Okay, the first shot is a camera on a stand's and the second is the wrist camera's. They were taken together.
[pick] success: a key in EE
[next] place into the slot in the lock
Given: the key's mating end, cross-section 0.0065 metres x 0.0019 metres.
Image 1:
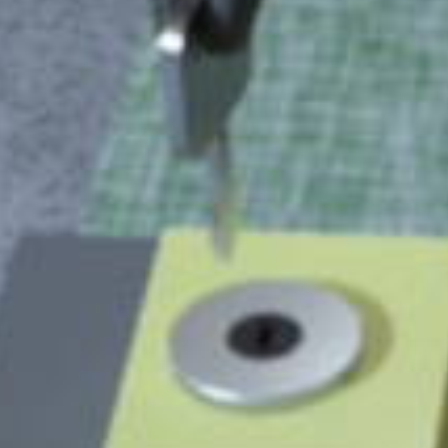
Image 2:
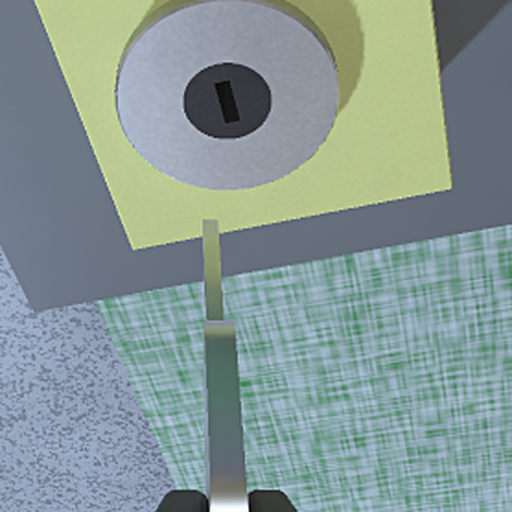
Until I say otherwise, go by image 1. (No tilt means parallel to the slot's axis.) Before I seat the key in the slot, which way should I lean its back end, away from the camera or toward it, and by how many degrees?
Away from the camera, by 2 degrees.
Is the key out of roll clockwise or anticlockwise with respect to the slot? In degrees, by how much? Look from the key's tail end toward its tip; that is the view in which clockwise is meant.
clockwise, 14°
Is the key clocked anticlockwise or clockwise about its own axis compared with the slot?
clockwise
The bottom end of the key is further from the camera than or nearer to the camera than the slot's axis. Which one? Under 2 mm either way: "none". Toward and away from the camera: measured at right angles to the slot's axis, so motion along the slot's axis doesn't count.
nearer
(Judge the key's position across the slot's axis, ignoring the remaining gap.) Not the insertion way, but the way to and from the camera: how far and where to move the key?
4.5 mm farther from the camera
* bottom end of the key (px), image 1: [225, 258]
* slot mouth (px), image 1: [265, 336]
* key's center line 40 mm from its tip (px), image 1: [207, 49]
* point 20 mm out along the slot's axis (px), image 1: [254, 236]
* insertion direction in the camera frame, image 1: [-0.04, 0.74, 0.67]
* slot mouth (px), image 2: [227, 102]
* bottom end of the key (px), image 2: [209, 225]
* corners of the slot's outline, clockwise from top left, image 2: [213, 83], [229, 79], [240, 120], [225, 123]
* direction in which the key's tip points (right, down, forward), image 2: [-0.03, -0.62, 0.78]
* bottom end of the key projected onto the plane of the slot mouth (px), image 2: [209, 139]
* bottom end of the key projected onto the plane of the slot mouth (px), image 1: [236, 356]
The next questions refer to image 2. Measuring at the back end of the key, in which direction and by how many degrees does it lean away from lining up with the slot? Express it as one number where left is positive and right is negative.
-2°
